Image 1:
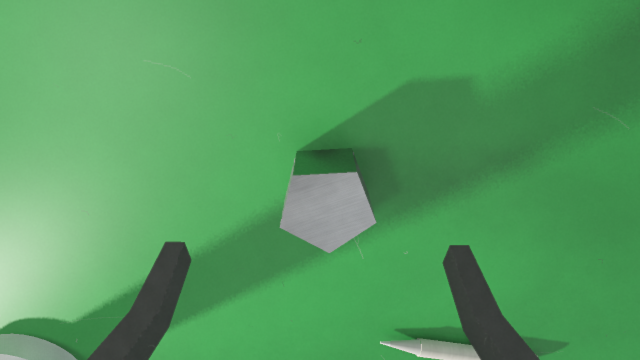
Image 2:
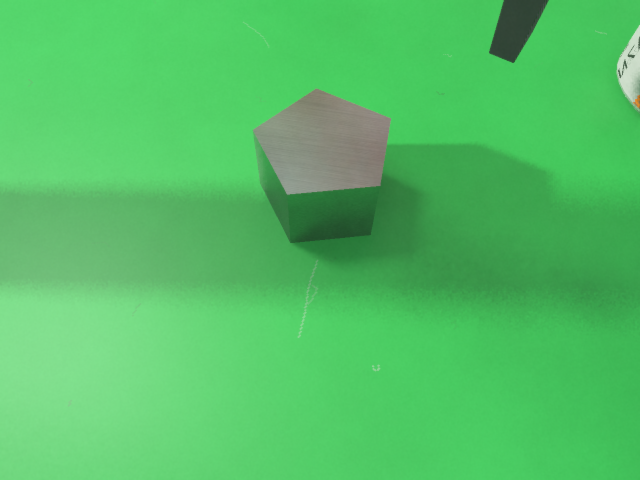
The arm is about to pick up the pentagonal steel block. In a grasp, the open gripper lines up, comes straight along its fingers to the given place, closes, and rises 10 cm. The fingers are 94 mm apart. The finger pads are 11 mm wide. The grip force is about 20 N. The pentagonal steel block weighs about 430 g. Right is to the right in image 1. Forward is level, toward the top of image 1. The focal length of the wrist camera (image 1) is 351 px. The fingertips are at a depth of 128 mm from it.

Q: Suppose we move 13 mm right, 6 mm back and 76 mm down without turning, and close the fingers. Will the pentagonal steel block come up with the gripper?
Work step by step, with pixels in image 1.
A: Open fingertips: [258, 174] and [424, 176]
Their height above the table: 9 mm
Way in: clear.
The fingers overlap it by 26 mm from their tips.
Width at the pads: 46 mm
Once gripped, the pads press on it about 20° from head-on.
Weight: about 430 g
Center of mass: [326, 196]
The pads can hold that.
Answer: Yes
